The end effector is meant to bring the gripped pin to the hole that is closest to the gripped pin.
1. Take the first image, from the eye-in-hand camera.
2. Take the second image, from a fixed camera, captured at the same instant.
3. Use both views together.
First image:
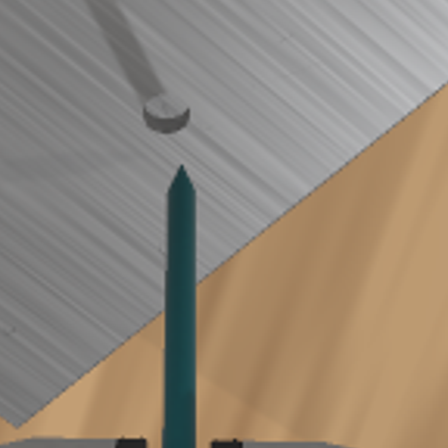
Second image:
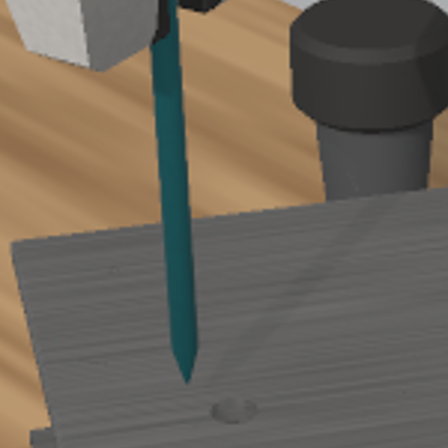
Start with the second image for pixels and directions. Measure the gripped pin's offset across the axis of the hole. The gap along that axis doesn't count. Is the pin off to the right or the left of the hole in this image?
The left
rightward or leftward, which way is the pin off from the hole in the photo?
leftward
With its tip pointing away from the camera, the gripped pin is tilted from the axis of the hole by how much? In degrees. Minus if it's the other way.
0
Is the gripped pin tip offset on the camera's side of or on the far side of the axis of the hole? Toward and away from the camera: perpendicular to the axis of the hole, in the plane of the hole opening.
far side
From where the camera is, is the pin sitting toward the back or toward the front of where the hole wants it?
back
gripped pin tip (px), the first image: [181, 166]
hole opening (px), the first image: [166, 114]
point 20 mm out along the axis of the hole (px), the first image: [162, 291]
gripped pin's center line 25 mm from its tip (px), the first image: [179, 406]
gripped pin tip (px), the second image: [187, 383]
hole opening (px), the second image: [234, 411]
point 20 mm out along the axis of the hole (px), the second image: [220, 175]
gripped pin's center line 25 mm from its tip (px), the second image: [167, 81]
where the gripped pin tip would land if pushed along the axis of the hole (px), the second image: [188, 406]
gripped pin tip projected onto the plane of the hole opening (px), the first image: [181, 150]
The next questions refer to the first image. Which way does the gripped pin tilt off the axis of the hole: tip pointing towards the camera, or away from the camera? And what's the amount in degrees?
0°
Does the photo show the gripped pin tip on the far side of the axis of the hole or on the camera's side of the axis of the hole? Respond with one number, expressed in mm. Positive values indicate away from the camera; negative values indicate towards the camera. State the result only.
3
